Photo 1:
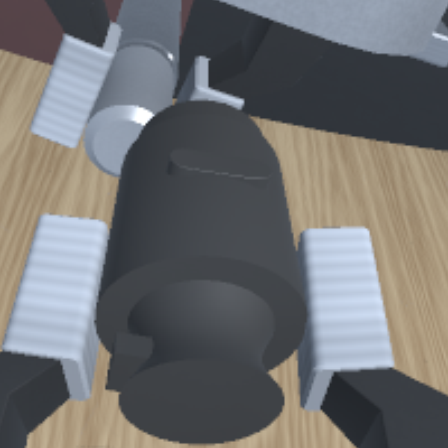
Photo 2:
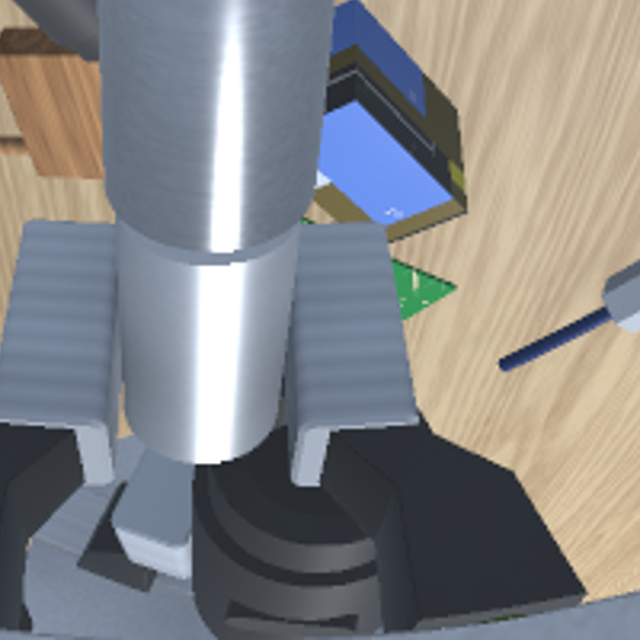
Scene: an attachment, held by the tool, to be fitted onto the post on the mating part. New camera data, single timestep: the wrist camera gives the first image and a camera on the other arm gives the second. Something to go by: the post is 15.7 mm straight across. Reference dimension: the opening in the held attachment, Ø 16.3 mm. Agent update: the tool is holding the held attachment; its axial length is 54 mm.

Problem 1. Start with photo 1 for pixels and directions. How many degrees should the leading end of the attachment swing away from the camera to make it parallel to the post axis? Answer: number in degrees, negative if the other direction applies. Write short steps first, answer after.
Leading end at (201, 154)
50 mm back along its center line: (201, 376)
If it were straight, that would be at (208, 357)
The difference has a component of 21.0 px away from the camera
At about 5.44 px/mm, that's 21.0 / 5.44 = 3.9 mm
Its rear end leans asin(3.9 / 50) = 4° that way, so its leading end points towards the camera
Final answer: 4
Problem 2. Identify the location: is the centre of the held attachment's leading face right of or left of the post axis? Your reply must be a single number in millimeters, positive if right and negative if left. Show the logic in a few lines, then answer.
Leading end at (201, 154), post at (125, 148)
Gap along the axis ≈ 1.0 mm
Pushed straight on, it lands at (201, 151)
Its miss has a component of 75.5 px right
Scale that way ≈ 5.66 px/mm
Offset = 75.5 / 5.66 = 13.3 mm
Final answer: 13.3
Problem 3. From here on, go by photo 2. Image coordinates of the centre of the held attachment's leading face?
(324, 450)
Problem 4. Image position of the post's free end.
(200, 414)
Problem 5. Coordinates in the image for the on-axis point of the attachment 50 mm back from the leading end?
(289, 600)
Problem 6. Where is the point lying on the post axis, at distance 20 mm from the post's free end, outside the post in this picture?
(196, 501)
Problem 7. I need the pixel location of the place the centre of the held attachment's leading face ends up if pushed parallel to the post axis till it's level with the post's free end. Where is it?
(325, 445)
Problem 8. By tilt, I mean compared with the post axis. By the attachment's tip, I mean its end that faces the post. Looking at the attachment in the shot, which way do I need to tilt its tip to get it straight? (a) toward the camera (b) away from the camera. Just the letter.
b
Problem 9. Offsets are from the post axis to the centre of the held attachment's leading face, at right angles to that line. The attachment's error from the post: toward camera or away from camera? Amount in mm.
Toward camera, 2.9 mm.
